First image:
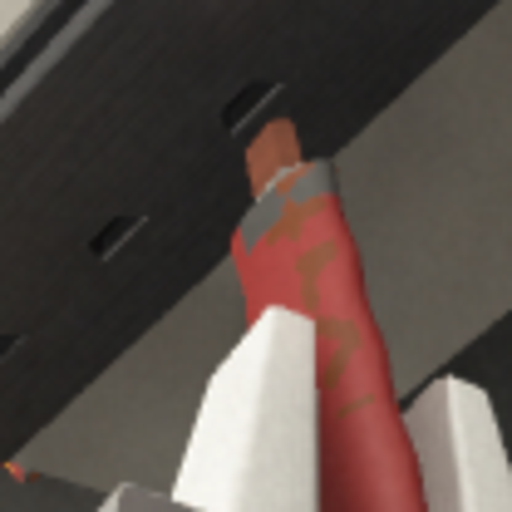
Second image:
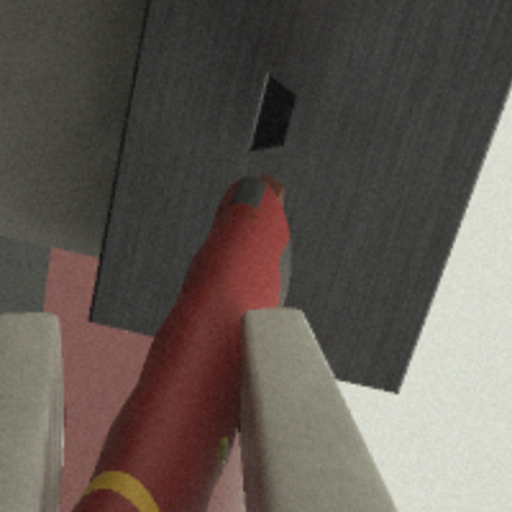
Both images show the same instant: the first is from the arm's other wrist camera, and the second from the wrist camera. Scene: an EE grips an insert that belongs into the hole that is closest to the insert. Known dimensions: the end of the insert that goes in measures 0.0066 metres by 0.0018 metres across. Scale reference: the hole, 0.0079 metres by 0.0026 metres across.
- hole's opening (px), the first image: [245, 104]
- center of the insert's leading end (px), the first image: [265, 138]
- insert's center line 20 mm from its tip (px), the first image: [312, 332]
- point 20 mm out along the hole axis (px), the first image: [265, 264]
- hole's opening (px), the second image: [273, 117]
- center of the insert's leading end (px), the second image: [272, 205]
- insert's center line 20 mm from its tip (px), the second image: [210, 353]
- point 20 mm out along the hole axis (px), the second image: [253, 259]
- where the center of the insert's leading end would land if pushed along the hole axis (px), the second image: [279, 151]
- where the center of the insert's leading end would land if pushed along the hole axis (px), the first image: [257, 78]
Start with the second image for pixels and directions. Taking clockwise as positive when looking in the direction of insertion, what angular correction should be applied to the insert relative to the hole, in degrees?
10°
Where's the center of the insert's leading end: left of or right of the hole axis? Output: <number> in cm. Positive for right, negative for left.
+0.09
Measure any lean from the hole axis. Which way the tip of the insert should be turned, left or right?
It should be turned to the left.
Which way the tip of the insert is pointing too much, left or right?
It points too much to the right.
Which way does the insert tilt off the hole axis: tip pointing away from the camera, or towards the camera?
away
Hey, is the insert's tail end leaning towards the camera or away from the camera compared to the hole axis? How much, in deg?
3 degrees towards
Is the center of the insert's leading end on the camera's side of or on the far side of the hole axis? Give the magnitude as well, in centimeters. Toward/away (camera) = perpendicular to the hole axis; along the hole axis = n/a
0.36 cm to the far side
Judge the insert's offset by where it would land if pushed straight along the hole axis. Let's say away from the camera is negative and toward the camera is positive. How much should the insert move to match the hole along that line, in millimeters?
+3.6 mm
